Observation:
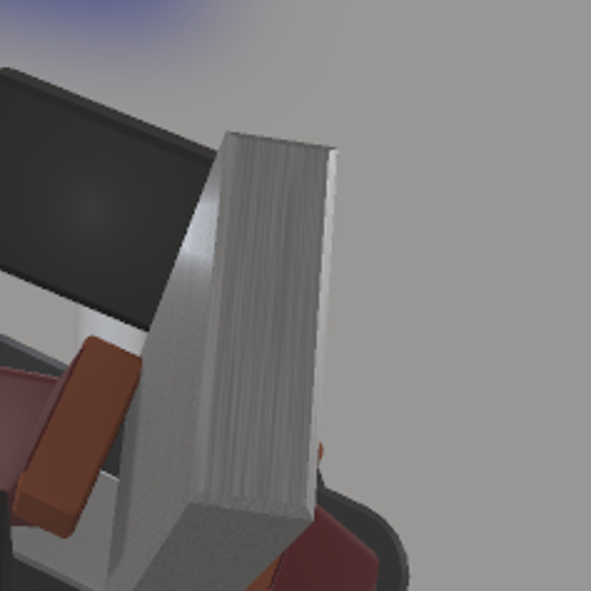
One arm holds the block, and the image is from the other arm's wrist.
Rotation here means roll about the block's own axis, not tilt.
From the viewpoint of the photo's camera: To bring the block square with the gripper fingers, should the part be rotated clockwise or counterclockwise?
Clockwise
